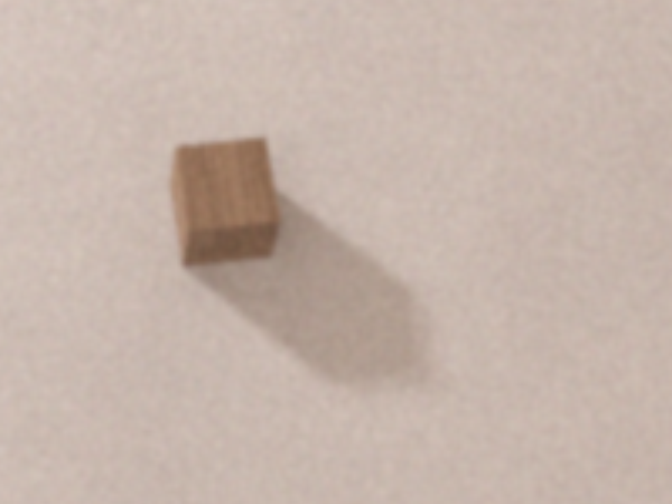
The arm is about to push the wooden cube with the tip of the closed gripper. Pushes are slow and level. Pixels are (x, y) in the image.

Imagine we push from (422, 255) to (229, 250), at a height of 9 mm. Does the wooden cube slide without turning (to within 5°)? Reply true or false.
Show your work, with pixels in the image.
In the image, it goes mostly left.
The center of mass is at (224, 202). Projected to the push's height, it's at (223, 206).
The push's line passes below the center of mass.
Pushing left, below the center of mass, turns it clockwise.
Answer: false
